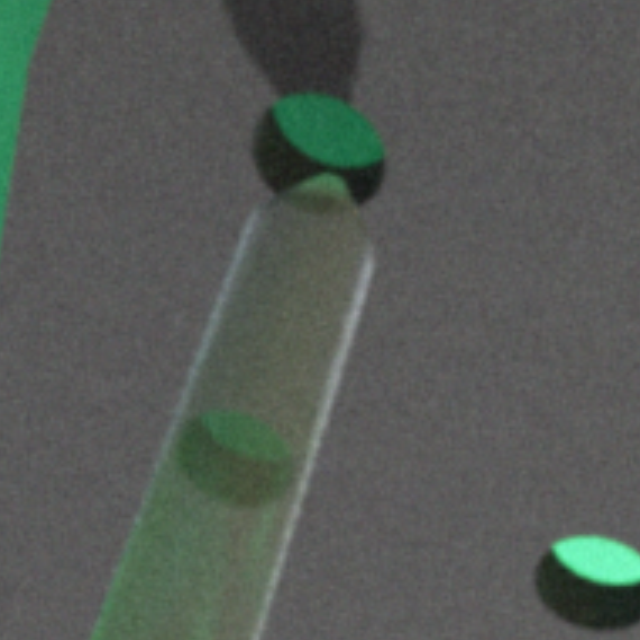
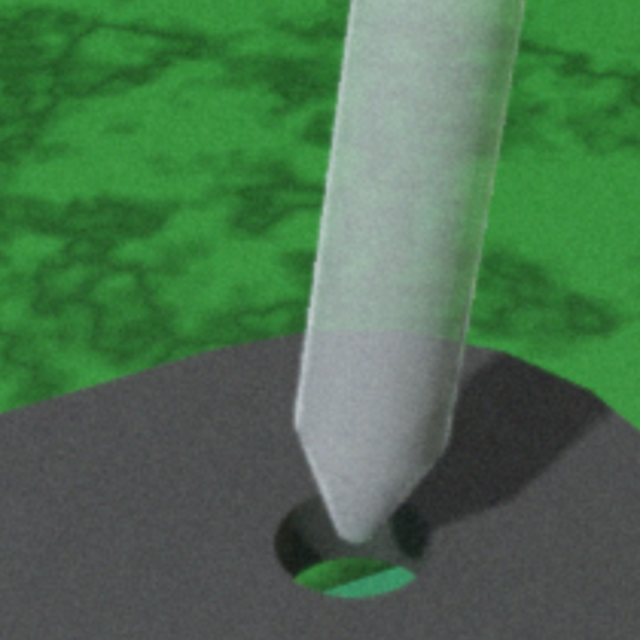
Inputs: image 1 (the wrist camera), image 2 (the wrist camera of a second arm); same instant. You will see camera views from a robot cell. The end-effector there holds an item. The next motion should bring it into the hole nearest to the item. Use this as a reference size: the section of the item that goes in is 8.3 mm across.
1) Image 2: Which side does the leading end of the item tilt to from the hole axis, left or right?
Left
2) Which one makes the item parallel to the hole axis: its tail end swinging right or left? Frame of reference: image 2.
Left
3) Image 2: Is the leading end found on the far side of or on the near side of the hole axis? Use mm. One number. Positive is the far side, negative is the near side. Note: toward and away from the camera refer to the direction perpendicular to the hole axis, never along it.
-1
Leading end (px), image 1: (328, 189)
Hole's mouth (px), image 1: (318, 155)
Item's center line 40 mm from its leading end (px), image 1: (197, 572)
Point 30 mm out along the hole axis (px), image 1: (183, 466)
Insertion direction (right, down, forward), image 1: [0.30, -0.76, 0.57]
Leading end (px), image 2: (355, 529)
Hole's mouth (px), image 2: (353, 541)
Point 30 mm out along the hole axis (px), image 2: (339, 90)
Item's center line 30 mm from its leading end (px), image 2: (427, 70)
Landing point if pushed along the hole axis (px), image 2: (356, 559)
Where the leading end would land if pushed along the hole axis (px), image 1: (337, 168)
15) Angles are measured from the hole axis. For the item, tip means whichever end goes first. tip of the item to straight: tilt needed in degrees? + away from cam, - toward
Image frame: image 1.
-8°
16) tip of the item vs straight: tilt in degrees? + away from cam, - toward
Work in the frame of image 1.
+8°
